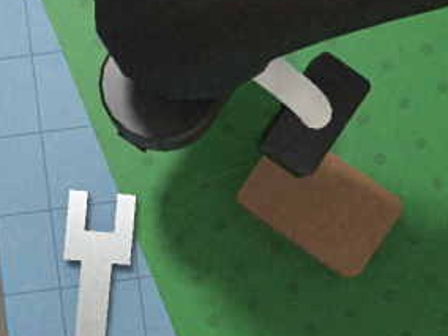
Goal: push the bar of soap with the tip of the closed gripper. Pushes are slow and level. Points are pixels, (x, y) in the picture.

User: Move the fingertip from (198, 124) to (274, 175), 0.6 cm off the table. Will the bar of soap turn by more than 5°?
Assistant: No
